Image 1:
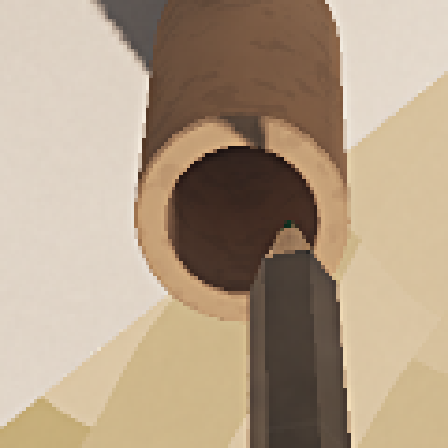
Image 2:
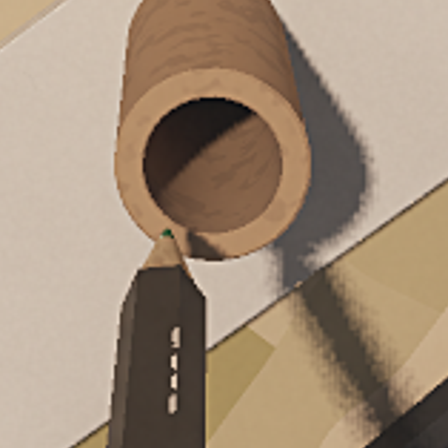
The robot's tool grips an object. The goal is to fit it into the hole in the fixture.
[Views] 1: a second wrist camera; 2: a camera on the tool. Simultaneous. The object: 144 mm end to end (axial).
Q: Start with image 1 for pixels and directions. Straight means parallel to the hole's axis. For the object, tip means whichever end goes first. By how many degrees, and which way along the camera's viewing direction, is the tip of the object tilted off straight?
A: 2° away from the camera
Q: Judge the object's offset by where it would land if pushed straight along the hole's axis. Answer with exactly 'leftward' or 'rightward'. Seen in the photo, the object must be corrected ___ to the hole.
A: leftward
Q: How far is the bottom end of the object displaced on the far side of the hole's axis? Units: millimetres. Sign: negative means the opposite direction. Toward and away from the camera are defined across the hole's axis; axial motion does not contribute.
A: -3.7
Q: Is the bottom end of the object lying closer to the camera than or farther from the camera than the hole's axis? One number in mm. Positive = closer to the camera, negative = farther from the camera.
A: +3.7
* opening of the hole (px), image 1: (242, 222)
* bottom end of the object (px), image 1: (289, 224)
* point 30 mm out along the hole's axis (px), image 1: (237, 361)
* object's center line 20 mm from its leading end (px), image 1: (293, 309)
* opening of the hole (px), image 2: (212, 166)
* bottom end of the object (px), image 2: (167, 231)
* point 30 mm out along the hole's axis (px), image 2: (218, 279)
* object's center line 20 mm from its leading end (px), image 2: (162, 323)
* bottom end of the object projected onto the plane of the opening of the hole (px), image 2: (168, 198)
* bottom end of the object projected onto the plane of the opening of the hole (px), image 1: (289, 184)
